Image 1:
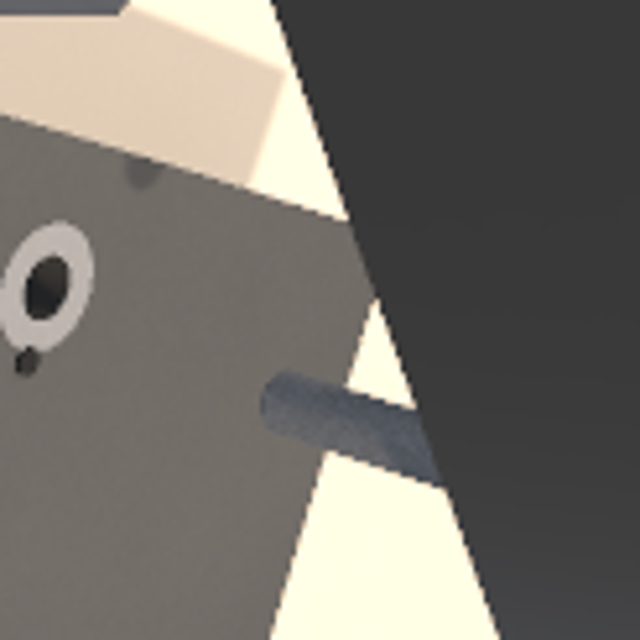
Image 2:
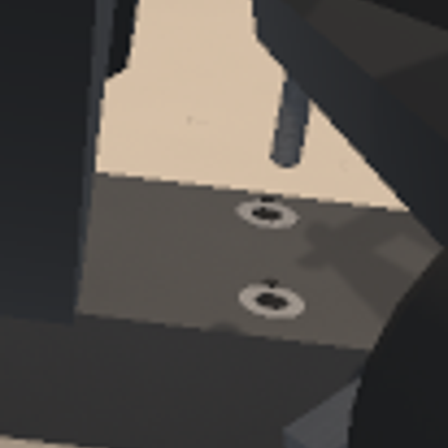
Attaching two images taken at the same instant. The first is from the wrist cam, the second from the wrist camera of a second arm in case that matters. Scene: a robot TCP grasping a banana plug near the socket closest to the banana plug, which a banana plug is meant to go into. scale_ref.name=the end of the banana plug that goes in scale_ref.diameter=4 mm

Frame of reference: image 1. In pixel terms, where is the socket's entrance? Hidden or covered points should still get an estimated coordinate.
(46, 288)
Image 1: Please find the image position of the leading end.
(274, 399)
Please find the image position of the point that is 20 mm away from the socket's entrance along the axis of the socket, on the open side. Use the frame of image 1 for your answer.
(276, 370)
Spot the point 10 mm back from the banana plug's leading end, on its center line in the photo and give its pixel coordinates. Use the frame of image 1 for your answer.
(406, 442)
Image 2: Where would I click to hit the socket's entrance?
(271, 301)
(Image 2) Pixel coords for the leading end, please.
(284, 163)
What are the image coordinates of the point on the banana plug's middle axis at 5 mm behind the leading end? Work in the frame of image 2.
(290, 128)
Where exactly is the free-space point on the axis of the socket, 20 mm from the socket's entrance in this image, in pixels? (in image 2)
(296, 167)
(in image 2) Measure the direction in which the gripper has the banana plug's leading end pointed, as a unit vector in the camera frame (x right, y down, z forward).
[-0.09, 0.85, 0.51]
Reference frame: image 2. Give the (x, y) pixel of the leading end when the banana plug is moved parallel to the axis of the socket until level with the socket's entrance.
(261, 293)
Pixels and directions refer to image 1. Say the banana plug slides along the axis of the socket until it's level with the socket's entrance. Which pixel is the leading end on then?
(52, 317)
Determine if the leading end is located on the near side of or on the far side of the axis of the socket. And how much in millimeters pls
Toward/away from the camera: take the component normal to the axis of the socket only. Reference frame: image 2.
1.7 mm to the far side
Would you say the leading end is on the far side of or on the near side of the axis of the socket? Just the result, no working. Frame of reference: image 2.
Far side
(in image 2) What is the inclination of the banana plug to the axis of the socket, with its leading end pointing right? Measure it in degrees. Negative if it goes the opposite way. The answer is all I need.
-1
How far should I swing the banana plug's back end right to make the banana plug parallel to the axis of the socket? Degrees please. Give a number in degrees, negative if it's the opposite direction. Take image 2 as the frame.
-1
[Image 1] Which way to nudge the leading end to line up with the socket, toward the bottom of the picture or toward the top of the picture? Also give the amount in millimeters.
1.7 mm up
